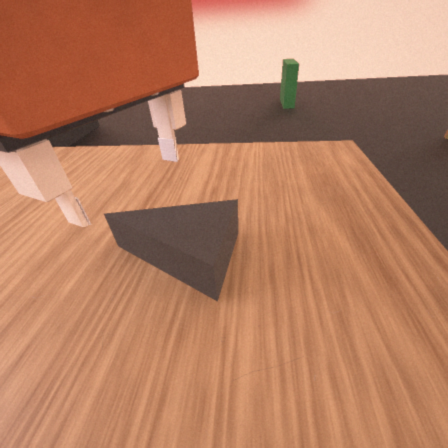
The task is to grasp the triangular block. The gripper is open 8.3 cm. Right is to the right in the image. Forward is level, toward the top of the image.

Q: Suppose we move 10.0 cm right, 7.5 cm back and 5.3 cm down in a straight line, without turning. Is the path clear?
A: No
